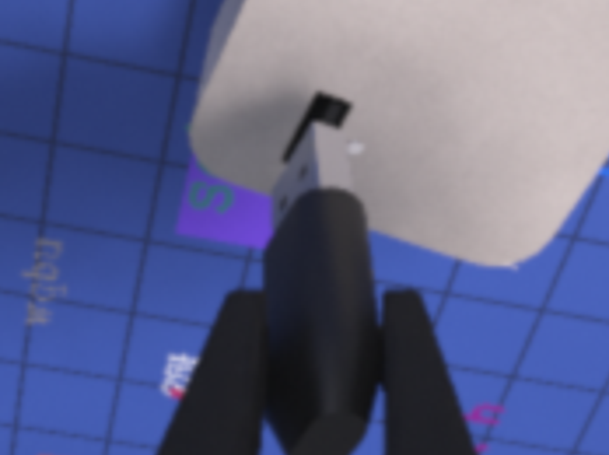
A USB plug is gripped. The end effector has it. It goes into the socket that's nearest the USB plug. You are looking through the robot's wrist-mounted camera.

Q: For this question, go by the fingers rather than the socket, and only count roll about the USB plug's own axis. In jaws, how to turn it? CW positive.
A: -28°

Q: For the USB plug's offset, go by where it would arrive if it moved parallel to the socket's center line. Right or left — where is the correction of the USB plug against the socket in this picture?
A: Right

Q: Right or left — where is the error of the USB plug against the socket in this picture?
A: Left

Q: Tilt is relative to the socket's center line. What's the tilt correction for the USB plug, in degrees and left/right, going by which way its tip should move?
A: 5° right

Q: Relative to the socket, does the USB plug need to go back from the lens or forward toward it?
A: Back from the lens, 2.9 mm.
